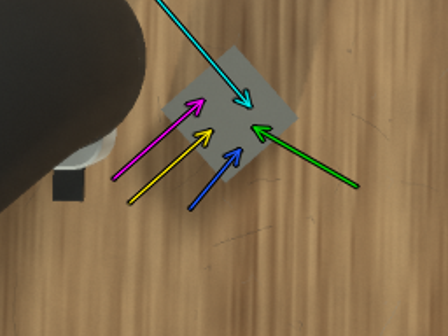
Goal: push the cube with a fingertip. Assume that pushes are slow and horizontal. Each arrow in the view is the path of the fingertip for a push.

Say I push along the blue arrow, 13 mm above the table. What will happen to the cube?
It slides, and turns counterclockwise by about 35° (seen from above).
